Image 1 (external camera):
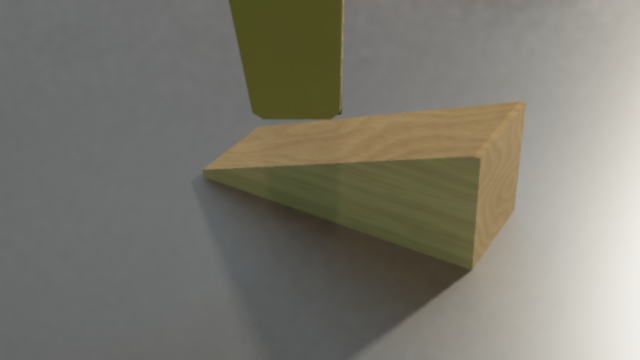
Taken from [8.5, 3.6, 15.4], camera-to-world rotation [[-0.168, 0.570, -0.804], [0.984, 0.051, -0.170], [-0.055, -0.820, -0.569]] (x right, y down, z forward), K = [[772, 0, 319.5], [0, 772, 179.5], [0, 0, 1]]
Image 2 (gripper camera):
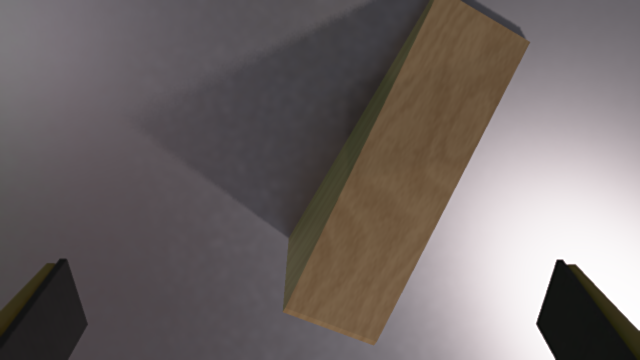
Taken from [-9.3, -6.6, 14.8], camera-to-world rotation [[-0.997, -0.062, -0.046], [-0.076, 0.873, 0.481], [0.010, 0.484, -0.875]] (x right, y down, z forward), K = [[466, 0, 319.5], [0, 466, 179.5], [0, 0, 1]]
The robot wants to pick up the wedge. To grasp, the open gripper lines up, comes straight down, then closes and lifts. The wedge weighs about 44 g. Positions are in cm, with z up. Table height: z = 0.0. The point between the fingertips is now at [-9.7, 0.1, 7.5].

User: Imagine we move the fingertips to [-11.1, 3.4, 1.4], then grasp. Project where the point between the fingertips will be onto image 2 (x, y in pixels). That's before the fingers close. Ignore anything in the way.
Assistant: [347, 244]

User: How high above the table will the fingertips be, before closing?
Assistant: 1.4 cm

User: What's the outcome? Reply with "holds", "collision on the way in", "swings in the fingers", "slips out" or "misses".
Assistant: holds
